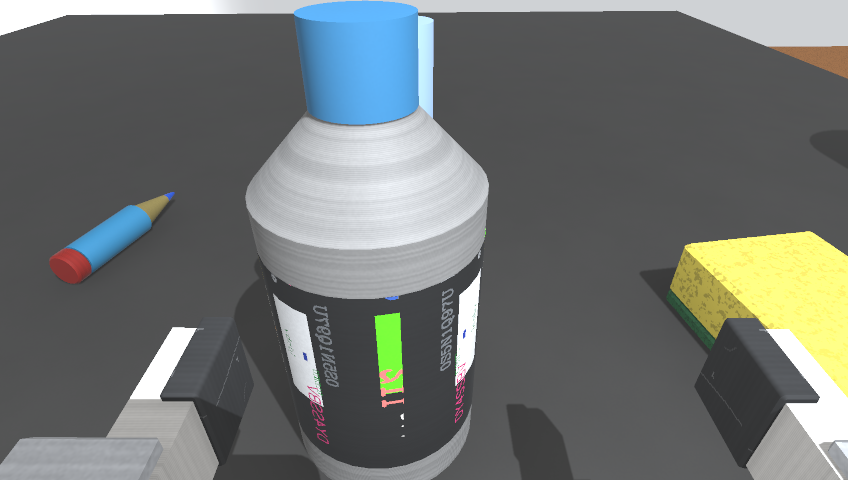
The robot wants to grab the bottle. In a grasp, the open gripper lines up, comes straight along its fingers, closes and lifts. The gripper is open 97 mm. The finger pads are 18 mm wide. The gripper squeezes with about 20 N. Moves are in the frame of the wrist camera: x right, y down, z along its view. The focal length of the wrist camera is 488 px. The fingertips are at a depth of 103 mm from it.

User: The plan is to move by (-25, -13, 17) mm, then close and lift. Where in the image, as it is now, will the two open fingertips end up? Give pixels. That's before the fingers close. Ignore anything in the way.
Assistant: (169, 285) and (566, 286)

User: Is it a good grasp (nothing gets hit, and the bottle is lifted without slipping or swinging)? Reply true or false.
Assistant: false
